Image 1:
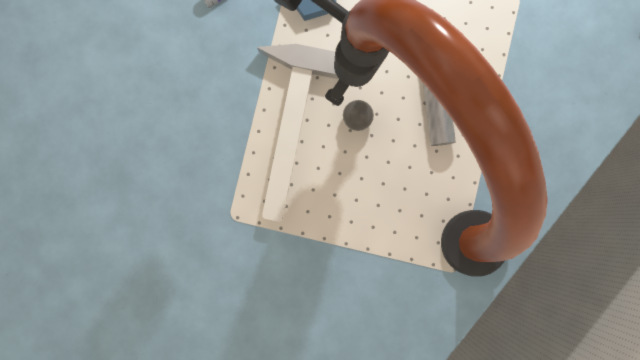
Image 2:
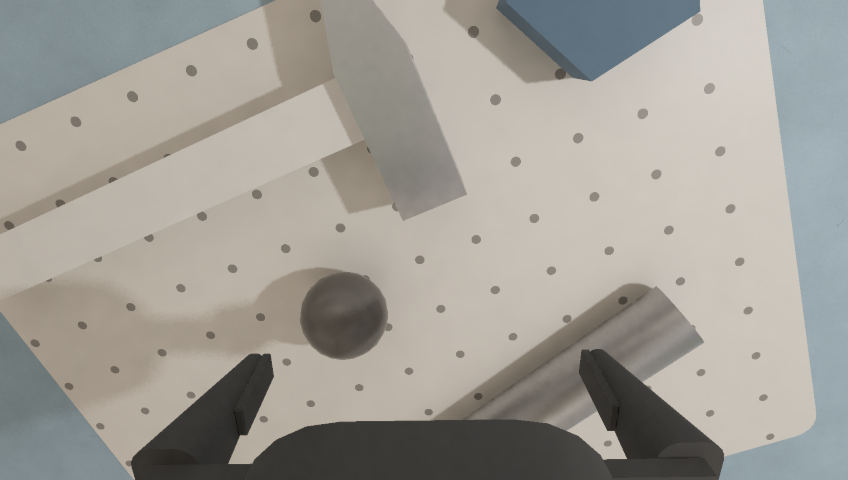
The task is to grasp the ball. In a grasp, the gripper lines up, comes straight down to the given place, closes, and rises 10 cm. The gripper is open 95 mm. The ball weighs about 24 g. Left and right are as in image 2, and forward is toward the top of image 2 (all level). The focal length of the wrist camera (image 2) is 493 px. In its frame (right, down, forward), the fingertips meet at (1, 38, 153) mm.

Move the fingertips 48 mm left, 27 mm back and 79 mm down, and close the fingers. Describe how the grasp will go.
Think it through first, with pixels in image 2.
Open fingertips: (225, 314) and (423, 312)
Their height above the table: 24 mm
Way in: clear.
The fingers overlap it by 18 mm from their tips.
Width at the pads: 41 mm
Once gripped, the pads press on it about 10° from head-on.
Weight: about 24 g
Center of mass: (344, 315), 3 mm horizontally from the middle of where it's gripped
The pads can hold that.
Answer: It's held firmly, and lifts cleanly.

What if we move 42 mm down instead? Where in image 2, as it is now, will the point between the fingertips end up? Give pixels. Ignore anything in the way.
(425, 298)

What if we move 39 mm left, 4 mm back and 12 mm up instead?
(289, 400)

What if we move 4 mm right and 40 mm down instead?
(436, 301)
